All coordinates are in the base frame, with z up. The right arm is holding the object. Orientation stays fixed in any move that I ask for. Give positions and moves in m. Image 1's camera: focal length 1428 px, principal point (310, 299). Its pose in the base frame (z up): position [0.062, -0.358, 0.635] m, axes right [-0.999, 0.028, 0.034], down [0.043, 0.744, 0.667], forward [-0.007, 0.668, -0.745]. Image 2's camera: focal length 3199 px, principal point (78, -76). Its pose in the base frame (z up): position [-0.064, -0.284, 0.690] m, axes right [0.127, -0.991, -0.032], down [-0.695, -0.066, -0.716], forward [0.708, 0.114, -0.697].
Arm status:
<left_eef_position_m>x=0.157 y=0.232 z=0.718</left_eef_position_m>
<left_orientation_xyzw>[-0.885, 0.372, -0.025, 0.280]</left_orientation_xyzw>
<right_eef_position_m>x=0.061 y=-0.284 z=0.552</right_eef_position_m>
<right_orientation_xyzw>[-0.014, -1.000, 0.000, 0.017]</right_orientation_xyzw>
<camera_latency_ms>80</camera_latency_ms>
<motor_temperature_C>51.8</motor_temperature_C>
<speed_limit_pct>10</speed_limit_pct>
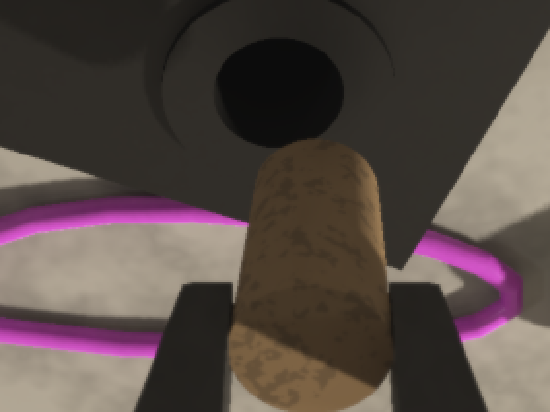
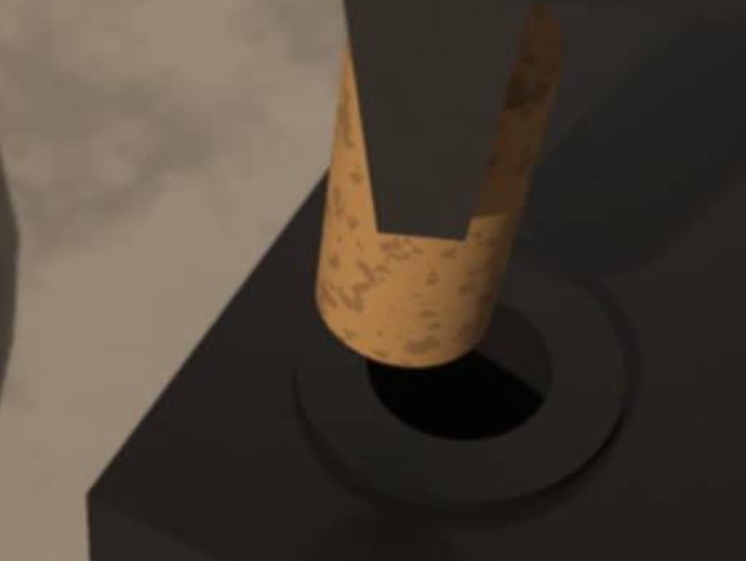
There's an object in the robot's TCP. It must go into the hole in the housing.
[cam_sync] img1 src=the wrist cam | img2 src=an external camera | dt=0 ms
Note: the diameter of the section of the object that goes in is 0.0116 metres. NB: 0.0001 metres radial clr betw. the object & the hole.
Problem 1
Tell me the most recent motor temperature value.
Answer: 51.8 C
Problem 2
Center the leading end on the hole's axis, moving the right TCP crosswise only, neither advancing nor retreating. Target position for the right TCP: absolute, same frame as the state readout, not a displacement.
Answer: x=0.064 y=-0.288 z=0.552
